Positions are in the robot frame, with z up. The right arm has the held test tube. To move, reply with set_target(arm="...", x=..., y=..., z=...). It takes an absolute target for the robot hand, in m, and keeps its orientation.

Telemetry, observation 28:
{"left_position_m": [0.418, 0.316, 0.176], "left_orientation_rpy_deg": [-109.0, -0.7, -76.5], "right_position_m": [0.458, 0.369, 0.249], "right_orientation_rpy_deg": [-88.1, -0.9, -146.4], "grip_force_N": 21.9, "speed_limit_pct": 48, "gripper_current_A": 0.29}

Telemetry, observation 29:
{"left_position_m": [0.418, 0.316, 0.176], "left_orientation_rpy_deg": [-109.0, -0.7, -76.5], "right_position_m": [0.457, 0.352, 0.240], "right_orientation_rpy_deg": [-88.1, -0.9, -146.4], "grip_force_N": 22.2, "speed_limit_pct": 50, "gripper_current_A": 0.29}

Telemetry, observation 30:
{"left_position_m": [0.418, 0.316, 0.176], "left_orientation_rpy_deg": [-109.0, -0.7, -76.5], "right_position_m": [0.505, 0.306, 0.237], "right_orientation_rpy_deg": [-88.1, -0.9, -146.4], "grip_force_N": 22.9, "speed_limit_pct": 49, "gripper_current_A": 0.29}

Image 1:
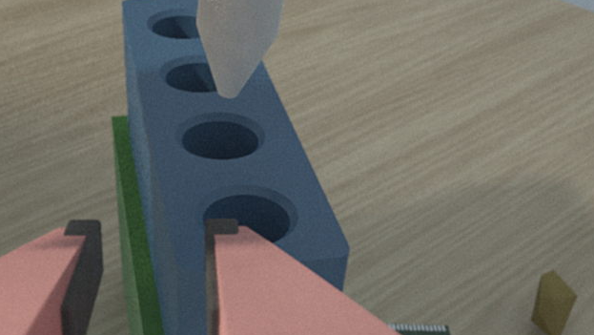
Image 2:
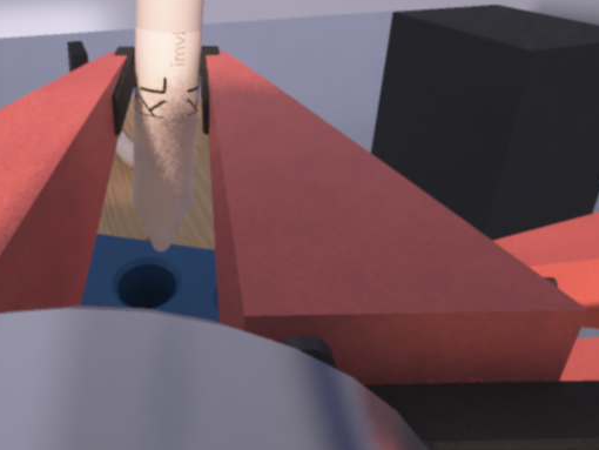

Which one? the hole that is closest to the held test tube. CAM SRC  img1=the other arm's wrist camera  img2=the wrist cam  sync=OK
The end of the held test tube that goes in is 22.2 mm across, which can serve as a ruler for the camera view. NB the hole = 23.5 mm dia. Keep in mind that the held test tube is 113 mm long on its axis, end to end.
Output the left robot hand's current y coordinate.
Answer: 0.316

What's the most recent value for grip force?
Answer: 22.9 N

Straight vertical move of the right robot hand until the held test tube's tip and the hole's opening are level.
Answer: set_target(arm="right", x=0.505, y=0.306, z=0.220)
